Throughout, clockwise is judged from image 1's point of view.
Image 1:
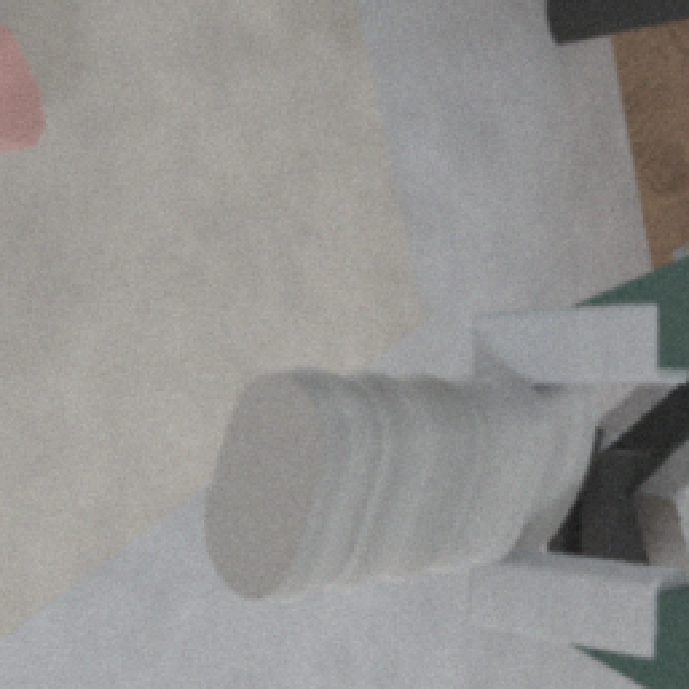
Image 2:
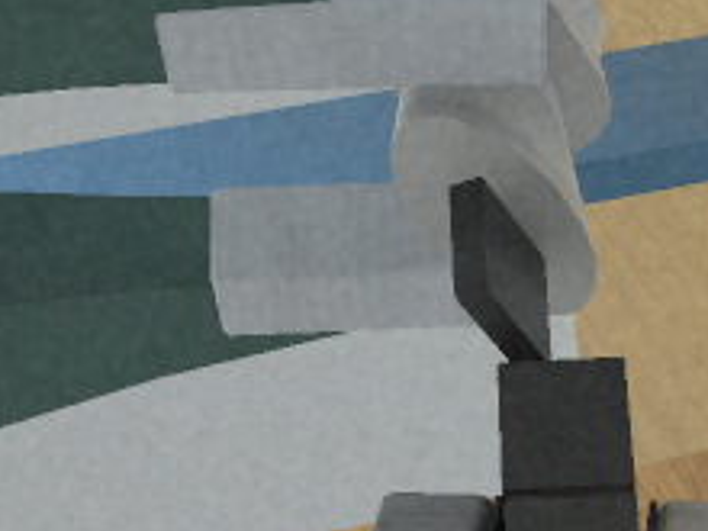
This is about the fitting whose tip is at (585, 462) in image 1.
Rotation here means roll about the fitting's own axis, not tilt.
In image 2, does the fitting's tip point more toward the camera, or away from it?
toward
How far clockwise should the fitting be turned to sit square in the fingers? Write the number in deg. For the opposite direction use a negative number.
-23
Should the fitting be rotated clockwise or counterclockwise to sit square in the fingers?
counterclockwise
